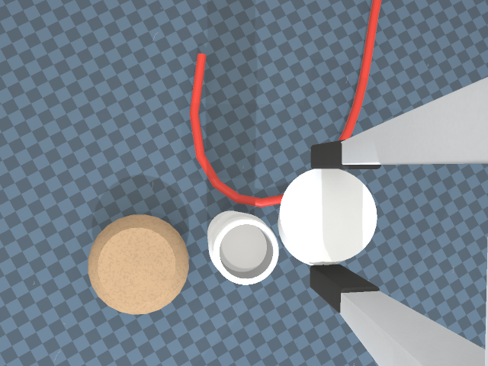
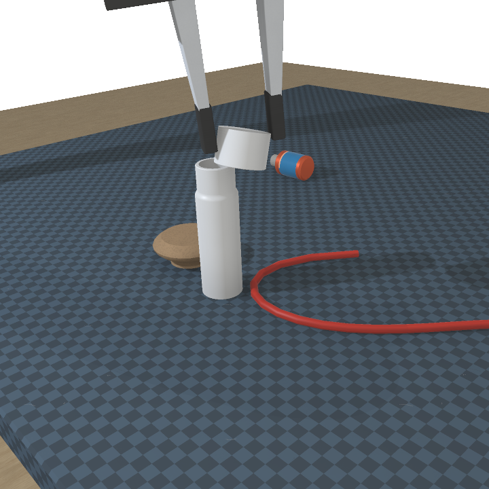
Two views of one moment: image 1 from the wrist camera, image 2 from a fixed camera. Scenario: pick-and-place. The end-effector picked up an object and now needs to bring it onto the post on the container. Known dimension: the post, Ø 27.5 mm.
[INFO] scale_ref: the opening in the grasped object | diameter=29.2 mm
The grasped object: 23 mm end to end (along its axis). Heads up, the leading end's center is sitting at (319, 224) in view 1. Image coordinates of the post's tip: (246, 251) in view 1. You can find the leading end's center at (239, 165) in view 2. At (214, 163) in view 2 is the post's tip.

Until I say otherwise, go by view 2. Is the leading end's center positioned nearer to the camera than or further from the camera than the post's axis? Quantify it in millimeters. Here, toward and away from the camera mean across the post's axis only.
nearer, 26.8 mm
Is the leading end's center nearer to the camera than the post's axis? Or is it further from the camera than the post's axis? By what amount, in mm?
nearer, 26.8 mm
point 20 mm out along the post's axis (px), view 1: (252, 257)
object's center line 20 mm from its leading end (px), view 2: (244, 134)
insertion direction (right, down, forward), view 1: [-0.10, 0.05, 0.99]
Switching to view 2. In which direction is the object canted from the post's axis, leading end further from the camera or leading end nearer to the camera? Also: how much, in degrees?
nearer, 11 degrees
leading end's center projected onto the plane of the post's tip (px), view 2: (240, 174)
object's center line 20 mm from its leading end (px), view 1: (326, 214)
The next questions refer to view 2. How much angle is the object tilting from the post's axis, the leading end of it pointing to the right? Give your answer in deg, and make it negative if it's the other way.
-11
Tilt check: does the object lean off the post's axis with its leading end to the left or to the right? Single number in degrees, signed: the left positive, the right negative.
11
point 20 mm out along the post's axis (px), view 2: (213, 135)
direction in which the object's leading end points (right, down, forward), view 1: [0.05, 0.27, 0.96]
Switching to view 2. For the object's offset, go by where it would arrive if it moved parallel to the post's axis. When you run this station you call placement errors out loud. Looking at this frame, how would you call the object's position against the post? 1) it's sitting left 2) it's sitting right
2
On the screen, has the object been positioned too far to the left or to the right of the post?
It has been positioned too far to the right.
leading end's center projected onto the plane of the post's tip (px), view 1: (315, 223)
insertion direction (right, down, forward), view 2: [0.03, 0.90, 0.44]
